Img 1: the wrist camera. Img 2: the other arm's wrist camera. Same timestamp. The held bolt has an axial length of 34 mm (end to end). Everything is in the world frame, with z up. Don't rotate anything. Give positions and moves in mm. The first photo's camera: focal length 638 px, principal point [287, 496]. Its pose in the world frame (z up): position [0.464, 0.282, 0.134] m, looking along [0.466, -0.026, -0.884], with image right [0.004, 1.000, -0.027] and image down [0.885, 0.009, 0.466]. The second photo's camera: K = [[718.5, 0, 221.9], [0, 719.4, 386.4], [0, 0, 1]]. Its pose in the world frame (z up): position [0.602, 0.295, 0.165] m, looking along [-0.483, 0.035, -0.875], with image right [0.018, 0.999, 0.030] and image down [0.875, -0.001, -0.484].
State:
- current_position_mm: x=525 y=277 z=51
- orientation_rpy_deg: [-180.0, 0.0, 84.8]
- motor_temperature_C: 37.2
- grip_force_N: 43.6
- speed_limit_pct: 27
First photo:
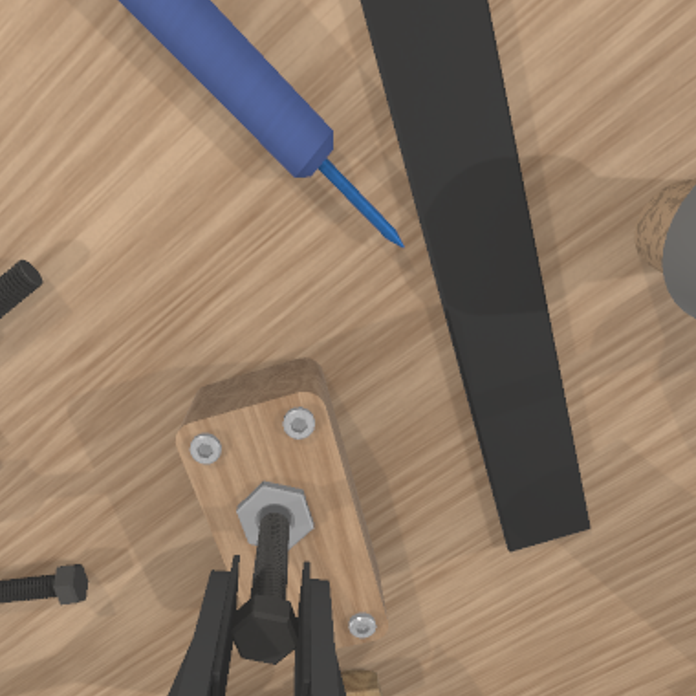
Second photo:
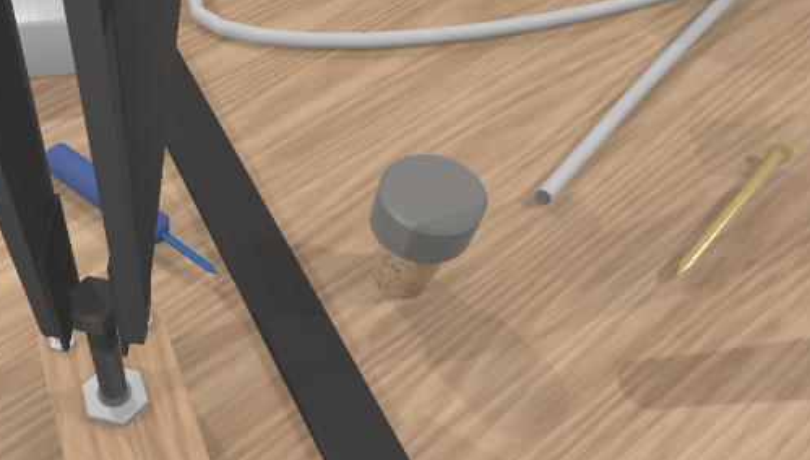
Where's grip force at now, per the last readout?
43.6 N

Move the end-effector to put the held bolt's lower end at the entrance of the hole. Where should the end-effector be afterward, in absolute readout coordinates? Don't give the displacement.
x=525 y=277 z=49

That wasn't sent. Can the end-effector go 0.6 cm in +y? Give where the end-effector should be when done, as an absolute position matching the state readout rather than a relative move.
x=525 y=283 z=51
